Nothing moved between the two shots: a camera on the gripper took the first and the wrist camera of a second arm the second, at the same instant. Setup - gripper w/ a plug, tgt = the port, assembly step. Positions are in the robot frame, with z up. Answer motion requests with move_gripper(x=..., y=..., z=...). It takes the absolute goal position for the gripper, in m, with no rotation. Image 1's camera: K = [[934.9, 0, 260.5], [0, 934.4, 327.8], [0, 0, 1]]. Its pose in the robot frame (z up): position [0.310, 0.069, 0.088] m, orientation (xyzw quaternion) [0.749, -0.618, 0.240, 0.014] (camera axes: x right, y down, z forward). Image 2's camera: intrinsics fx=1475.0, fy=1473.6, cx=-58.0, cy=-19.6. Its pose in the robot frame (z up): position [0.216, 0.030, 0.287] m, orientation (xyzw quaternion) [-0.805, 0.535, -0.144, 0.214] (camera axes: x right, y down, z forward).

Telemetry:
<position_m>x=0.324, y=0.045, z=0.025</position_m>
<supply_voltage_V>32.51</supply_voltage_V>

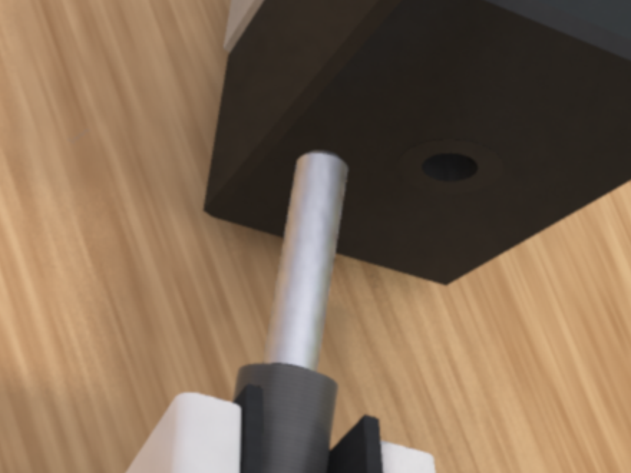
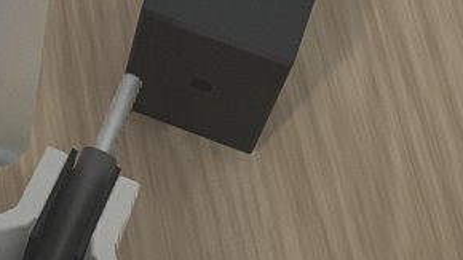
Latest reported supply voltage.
32.51 V

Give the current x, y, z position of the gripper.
x=0.324, y=0.045, z=0.025
